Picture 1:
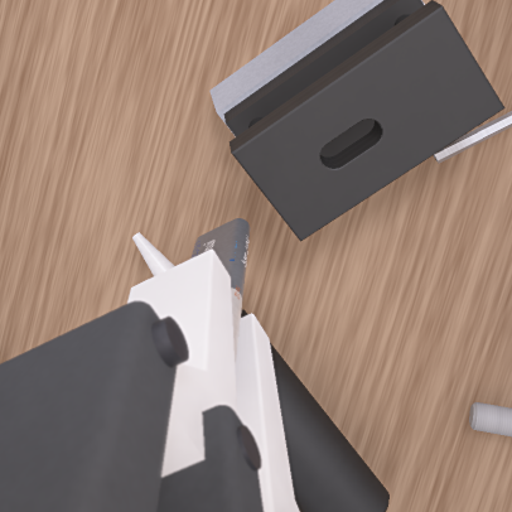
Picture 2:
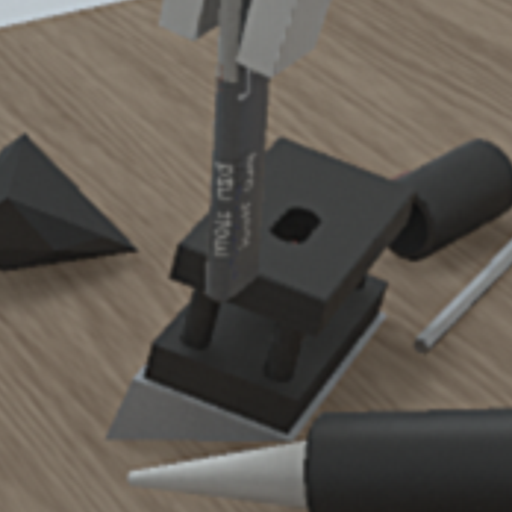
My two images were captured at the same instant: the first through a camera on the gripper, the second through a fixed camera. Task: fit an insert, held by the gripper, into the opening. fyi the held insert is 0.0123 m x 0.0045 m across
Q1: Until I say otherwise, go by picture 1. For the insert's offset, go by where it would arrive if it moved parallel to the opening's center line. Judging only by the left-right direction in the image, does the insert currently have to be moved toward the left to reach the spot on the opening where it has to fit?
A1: No

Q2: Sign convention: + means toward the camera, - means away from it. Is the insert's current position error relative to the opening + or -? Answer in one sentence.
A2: The error is -.

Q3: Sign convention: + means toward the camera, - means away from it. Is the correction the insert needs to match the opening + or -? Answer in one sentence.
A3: The correction is +.

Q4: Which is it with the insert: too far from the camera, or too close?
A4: Too far from the camera, 10 mm.

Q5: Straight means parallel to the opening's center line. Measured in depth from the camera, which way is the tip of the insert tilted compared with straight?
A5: Away from the camera

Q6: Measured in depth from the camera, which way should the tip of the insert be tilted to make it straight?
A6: Toward the camera

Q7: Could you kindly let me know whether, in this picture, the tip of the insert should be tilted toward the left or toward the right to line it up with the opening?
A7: The tip should be tilted toward the left.

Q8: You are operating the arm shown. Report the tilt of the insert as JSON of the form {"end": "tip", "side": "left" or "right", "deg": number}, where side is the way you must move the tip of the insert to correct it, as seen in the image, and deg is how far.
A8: {"end": "tip", "side": "left", "deg": 4.3}

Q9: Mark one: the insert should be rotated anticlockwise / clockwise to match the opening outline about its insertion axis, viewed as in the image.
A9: anticlockwise

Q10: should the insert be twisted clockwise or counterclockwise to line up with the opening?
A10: counterclockwise

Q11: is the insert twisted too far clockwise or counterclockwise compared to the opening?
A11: clockwise
